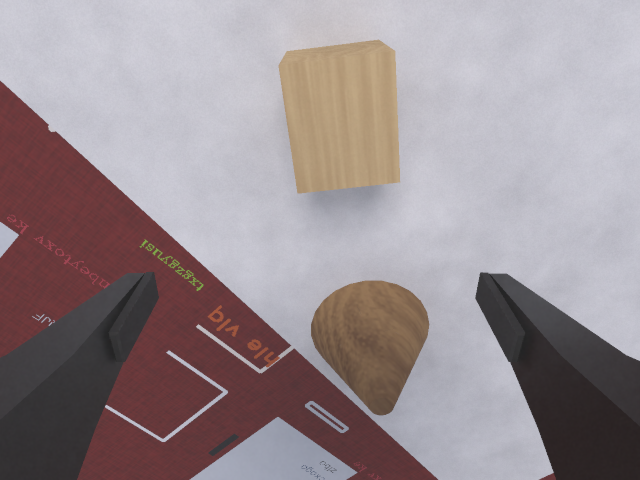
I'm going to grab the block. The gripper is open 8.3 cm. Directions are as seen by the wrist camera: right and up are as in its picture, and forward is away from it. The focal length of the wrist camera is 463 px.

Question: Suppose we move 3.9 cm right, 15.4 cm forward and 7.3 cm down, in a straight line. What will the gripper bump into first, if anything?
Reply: Nothing
